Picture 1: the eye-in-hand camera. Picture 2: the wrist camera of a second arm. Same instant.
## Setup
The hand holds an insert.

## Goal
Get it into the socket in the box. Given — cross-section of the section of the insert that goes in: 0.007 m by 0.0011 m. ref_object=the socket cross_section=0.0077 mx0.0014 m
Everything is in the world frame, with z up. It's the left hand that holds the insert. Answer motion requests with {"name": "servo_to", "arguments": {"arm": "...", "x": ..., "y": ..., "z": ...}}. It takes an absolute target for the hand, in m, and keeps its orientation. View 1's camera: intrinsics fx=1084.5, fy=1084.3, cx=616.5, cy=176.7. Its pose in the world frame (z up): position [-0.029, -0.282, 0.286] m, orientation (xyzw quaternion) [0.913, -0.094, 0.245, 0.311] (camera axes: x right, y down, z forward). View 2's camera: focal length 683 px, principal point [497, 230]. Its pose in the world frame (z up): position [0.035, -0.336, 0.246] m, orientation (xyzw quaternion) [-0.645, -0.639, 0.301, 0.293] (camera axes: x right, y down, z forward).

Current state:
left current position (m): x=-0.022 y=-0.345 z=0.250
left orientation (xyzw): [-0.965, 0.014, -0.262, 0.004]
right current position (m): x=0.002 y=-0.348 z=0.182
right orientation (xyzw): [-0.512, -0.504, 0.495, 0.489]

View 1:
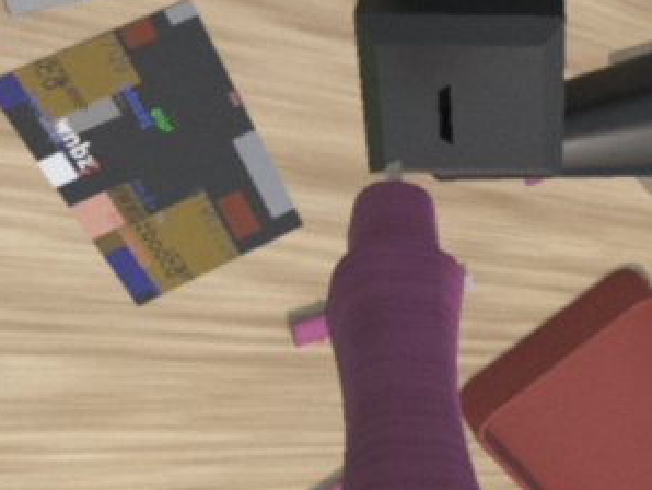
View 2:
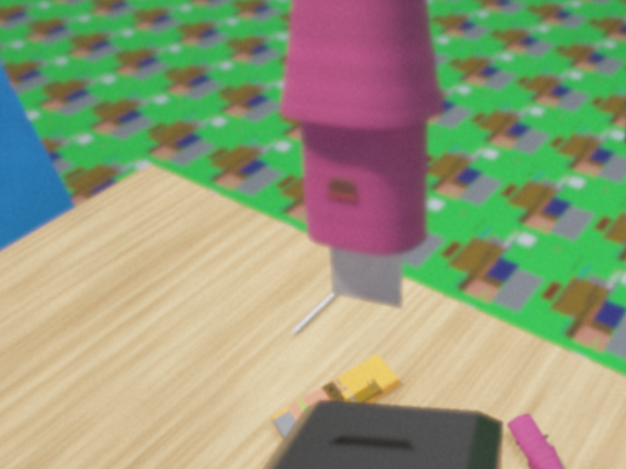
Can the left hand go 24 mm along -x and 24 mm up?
{"name": "servo_to", "arguments": {"arm": "left", "x": -0.046, "y": -0.345, "z": 0.274}}
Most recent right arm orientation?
[-0.512, -0.504, 0.495, 0.489]
